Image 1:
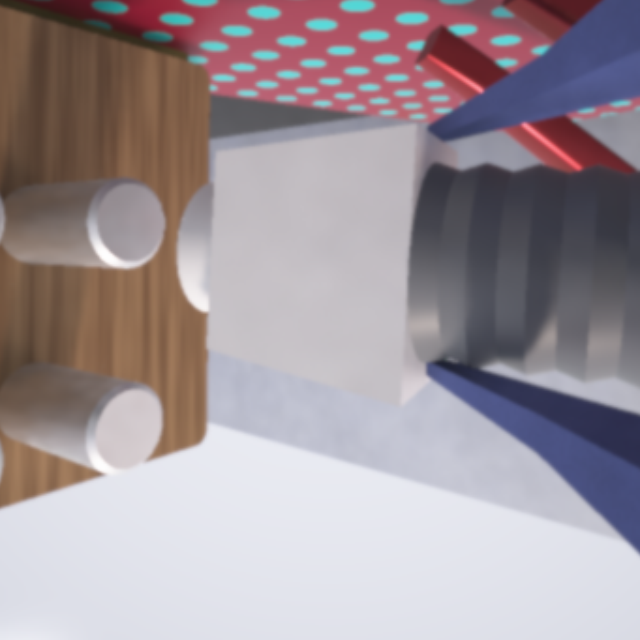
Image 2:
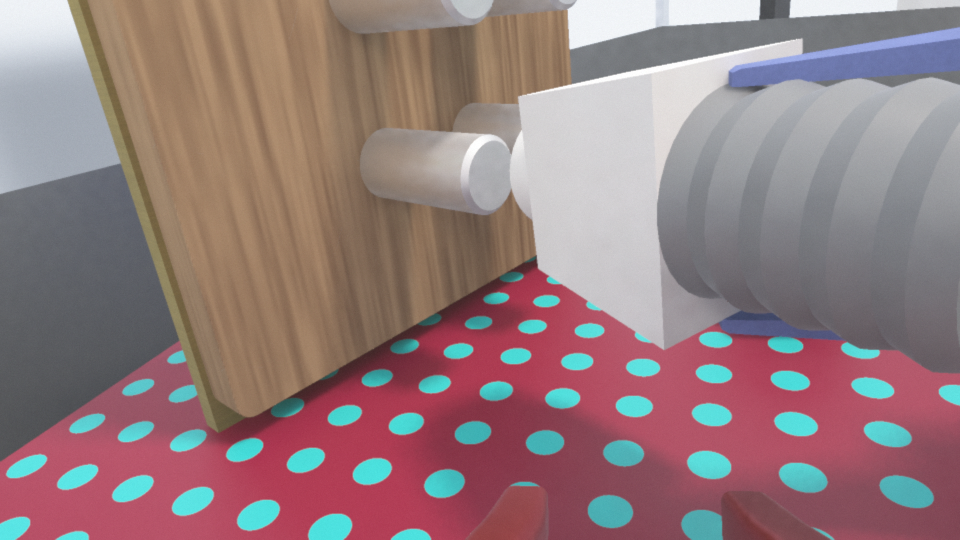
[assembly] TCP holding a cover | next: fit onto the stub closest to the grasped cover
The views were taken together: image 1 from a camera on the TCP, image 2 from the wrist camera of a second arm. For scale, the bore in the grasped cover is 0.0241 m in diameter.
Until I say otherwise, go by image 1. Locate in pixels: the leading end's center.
[213, 246]
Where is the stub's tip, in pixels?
[131, 222]
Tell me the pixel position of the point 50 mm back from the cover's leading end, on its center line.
[419, 261]
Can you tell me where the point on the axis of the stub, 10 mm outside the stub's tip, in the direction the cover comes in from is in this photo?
[156, 222]
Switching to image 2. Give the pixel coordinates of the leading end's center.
[558, 166]
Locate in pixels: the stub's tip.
[492, 175]
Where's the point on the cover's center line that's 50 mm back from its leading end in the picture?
[720, 191]
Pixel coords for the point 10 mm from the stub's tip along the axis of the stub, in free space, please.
[518, 179]
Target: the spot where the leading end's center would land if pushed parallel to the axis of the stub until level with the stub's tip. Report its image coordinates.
[481, 159]
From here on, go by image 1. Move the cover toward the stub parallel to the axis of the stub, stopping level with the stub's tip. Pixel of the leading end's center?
[143, 245]
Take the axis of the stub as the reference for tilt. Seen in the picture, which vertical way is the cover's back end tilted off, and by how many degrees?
Down, 3°
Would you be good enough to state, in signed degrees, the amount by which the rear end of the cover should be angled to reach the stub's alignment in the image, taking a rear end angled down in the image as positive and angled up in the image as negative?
-3°
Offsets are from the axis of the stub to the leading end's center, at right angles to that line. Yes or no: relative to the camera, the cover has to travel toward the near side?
Yes
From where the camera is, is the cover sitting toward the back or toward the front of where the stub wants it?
back
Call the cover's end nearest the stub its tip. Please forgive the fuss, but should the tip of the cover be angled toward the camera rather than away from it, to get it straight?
No
